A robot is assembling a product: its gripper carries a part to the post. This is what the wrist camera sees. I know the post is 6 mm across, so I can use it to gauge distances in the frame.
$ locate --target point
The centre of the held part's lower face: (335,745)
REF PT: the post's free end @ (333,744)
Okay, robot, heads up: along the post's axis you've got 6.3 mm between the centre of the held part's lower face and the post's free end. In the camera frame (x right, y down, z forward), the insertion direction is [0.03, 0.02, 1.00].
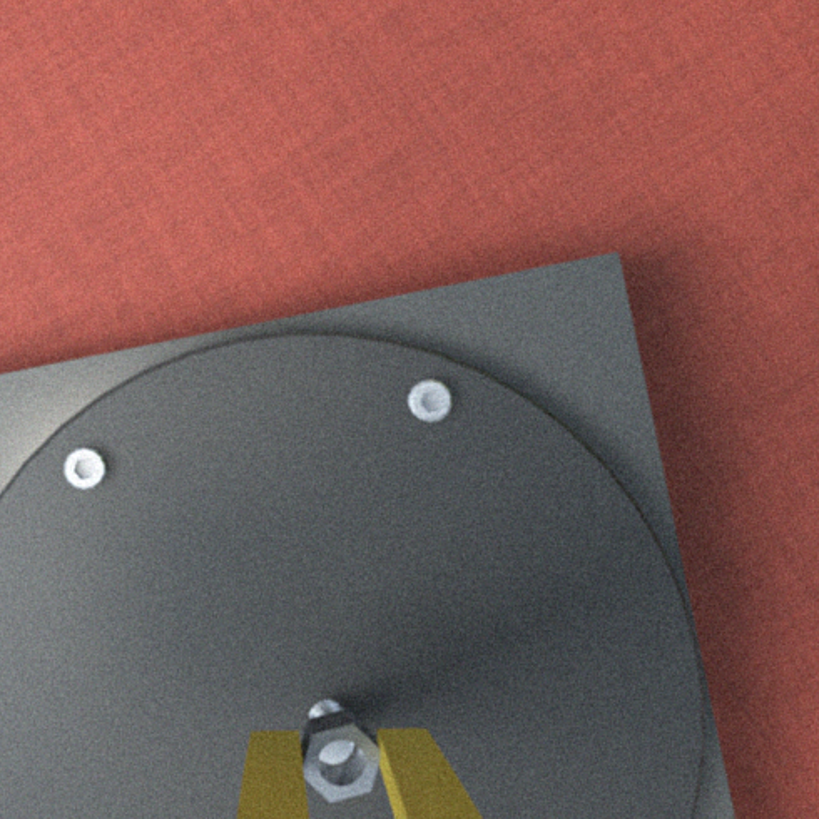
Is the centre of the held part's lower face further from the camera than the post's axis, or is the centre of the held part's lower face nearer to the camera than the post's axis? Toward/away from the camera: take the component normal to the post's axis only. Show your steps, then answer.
Leading end at (335,745), post at (333,744)
Gap along the axis ≈ 6.3 mm
Pushed straight on, it lands at (332,728)
Its miss has a component of 15.9 px nearer to the camera
Scale that way ≈ 7.07 px/mm
Offset = 15.9 / 7.07 = 2.2 mm
Answer: nearer
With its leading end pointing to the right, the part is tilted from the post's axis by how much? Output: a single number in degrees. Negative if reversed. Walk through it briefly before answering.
Leading end at (335,745)
10 mm back along its center line: (347,781)
If it were straight, that would be at (341,775)
The difference has a component of 4.3 px to the right
At about 7.88 px/mm, that's 4.3 / 7.88 = 0.5 mm
Its tail end leans asin(0.5 / 10) = 3° that way, so its leading end points to the left
Answer: -3
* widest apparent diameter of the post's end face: 41 px
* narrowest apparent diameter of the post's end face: 40 px
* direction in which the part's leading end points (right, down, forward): [-0.05, -0.07, 1.00]
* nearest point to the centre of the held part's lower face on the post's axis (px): (336,762)
